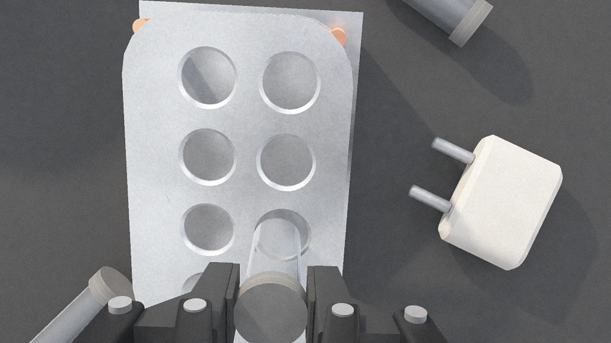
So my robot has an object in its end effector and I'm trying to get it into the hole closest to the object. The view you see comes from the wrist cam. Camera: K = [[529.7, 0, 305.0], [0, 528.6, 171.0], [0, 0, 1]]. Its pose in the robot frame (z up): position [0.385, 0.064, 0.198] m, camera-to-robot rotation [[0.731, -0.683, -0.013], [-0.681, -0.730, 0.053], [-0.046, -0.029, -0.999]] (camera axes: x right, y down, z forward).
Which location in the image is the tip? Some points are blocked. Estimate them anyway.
(277, 238)
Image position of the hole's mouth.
(282, 235)
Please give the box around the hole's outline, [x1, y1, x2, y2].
[257, 211, 308, 258]
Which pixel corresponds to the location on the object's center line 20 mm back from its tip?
(274, 268)
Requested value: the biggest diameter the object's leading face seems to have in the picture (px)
42 px
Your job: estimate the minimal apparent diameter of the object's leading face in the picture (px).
38 px
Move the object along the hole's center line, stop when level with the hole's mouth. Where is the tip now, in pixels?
(277, 235)
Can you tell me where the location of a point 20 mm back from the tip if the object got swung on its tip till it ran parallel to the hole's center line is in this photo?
(268, 268)
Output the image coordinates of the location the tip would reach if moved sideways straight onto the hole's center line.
(282, 238)
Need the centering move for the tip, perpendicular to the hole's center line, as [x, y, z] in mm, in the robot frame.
[1.1, -1.1, 0.0]
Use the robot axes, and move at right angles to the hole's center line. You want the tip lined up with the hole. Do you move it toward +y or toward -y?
-y
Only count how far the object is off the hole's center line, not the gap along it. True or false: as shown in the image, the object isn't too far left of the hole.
False
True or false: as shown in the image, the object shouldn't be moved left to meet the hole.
True
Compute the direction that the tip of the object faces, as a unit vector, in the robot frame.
[0.18, 0.28, -0.94]
